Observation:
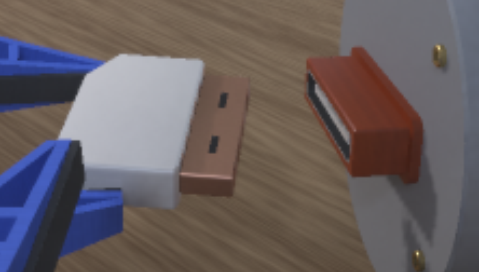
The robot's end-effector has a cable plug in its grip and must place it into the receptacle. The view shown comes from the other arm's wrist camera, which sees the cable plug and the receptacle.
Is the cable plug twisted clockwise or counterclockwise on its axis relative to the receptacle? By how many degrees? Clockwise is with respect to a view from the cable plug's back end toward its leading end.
11° clockwise

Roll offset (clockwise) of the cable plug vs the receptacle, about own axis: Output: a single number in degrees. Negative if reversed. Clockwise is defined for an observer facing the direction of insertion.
11

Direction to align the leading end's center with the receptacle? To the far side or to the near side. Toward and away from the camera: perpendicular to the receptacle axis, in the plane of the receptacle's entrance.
Far side

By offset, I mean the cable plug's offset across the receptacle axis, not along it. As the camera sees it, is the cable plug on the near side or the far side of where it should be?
the near side

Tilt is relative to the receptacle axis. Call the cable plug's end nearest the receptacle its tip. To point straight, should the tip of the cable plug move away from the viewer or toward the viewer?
away

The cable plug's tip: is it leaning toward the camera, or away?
toward

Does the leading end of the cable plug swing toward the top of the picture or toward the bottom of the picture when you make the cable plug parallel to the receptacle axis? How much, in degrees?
7° up

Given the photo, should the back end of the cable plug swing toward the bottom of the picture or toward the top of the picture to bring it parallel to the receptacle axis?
Down
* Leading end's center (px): [242, 133]
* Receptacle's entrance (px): [327, 113]
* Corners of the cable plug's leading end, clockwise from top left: [250, 76], [250, 96], [232, 199], [233, 177]
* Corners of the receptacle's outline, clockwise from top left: [308, 69], [350, 136], [348, 163], [306, 93]
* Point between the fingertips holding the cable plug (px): [114, 139]
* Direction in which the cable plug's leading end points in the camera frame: [1.00, 0.07, -0.01]
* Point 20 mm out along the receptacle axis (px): [233, 118]

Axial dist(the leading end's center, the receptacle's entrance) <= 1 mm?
No
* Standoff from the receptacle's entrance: 1.9 cm
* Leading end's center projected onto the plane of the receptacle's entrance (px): [334, 128]
